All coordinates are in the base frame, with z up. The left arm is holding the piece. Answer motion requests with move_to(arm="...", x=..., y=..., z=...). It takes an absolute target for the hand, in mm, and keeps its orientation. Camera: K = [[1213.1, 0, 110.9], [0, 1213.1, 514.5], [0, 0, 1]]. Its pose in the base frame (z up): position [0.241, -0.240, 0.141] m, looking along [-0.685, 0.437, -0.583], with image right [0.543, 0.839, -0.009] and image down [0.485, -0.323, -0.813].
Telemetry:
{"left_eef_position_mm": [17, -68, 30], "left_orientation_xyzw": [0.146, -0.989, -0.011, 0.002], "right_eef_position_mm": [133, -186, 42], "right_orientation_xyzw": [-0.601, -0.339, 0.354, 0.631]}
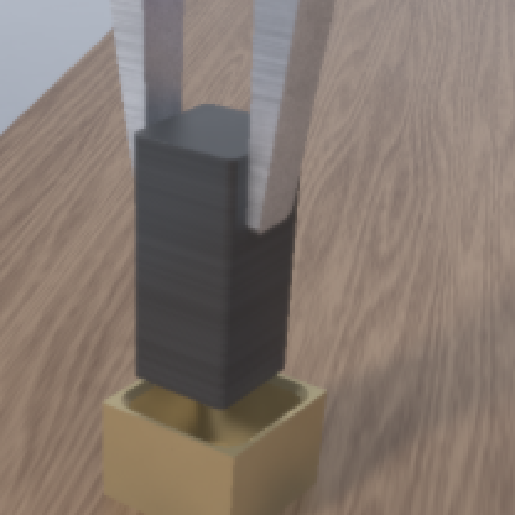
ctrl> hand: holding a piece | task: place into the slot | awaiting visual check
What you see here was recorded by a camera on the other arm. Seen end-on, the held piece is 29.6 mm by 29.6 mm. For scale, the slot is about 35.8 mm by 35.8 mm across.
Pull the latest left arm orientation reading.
[0.146, -0.989, -0.011, 0.002]
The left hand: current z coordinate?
30 mm
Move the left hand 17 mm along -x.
move_to(arm="left", x=0, y=-68, z=30)
